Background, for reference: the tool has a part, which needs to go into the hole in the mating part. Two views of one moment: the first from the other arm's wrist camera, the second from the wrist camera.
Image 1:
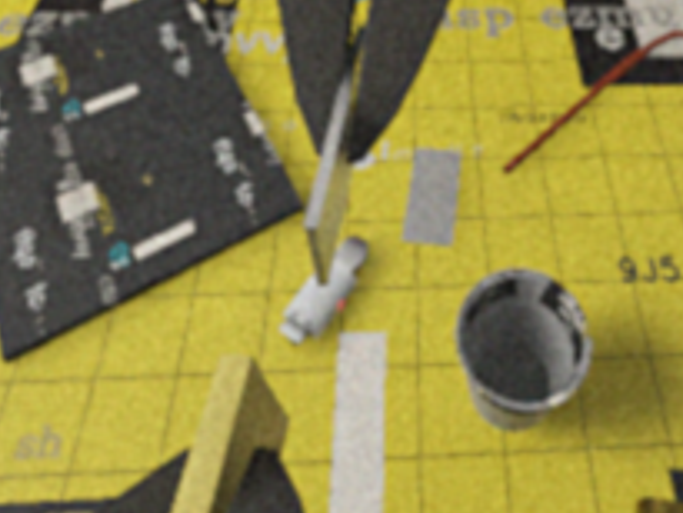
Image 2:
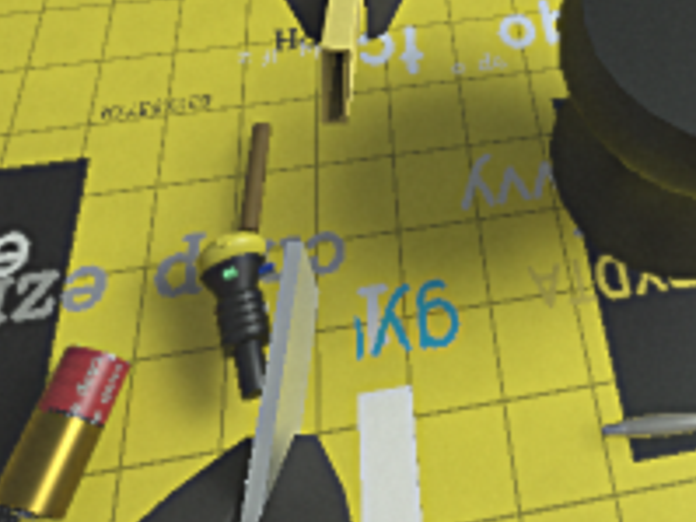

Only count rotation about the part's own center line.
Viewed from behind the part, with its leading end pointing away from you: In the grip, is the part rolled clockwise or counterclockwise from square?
Clockwise
